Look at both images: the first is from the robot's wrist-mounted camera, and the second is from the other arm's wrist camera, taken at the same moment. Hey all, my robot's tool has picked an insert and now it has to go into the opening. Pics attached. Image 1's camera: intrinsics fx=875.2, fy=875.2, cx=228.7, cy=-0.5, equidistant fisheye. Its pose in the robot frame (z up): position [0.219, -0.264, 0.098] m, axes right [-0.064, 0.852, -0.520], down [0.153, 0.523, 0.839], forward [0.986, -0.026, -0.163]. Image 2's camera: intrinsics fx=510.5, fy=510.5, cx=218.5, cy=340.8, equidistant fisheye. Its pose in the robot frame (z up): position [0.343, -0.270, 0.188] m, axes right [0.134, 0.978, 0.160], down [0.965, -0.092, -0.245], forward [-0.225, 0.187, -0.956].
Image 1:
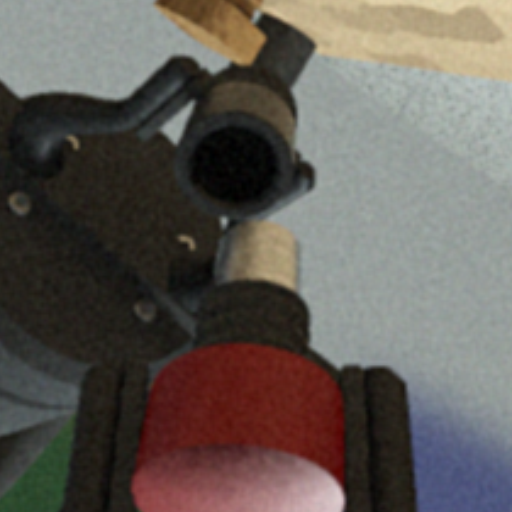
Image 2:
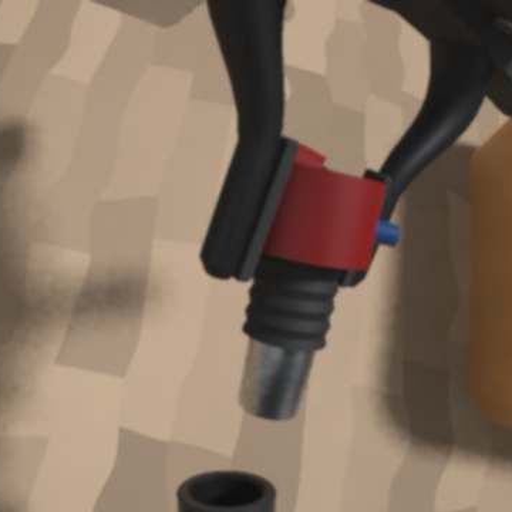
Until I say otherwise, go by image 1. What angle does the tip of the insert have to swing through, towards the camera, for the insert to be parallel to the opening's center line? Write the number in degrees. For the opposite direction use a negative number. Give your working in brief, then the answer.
Tip at [260, 250]
30 mm back along its center line: [243, 431]
If it were straight, that would be at [240, 387]
The difference has a component of 47.6 px farther from the camera
At about 7.07 px/mm, that's 47.6 / 7.07 = 6.7 mm
Its tail end leans asin(6.7 / 30) = 13° that way, so its tip points closer to the camera
=> -13

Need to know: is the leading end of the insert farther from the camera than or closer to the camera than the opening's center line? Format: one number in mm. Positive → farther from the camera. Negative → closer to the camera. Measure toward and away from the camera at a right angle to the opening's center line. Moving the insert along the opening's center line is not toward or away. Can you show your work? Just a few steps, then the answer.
Image 1: tip at [260, 250], opening at [233, 167]
Image 2: tip at [269, 406], opening at [226, 489]
Let g be the gap along the axis, d the offset away from image 1's camera, and s the offset to the right in image 1
s ≈ 5.8 mm
In image 1 it looks 10.0 mm out along the axis: 0.41 g + 0.91 d - 0.05 s = 10.0
In image 2 it looks 14.0 mm out along the axis: 0.9 g - 0.36 d + 0.24 s = 14.0
Solving: g = 15.7 mm, d = 4.2 mm
=> 4.2

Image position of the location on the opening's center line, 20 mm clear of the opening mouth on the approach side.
[218, 229]

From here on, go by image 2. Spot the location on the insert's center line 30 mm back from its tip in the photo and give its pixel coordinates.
[305, 229]

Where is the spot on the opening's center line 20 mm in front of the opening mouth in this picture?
[226, 381]

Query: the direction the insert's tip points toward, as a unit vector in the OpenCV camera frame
[-0.16, 0.94, 0.32]

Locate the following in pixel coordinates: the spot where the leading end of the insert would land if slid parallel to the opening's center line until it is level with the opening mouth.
[267, 489]

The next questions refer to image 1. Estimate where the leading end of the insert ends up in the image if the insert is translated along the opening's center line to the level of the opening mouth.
[267, 199]

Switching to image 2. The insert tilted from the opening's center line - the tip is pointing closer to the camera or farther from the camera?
farther

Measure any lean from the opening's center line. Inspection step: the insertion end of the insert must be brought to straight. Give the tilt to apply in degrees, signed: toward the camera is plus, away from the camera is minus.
9°
